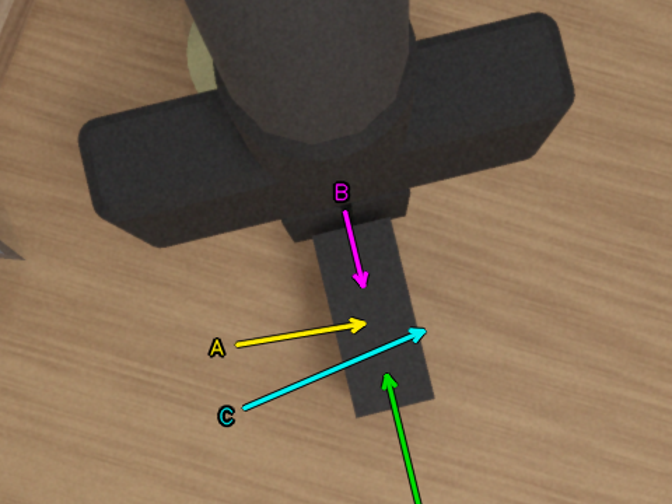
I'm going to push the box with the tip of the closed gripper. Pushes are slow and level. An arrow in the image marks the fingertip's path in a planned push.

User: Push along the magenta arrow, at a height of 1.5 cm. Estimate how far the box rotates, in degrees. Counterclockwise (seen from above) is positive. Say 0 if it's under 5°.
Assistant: 0
